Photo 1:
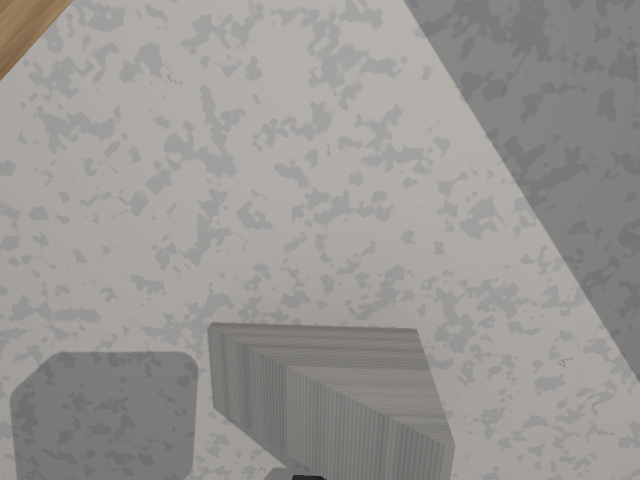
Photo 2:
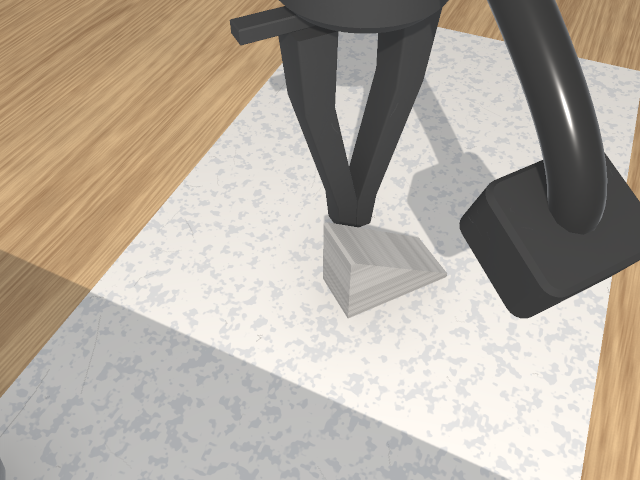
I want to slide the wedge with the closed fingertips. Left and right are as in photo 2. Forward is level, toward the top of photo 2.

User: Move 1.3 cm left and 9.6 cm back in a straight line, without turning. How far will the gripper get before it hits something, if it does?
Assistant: About 1.3 cm
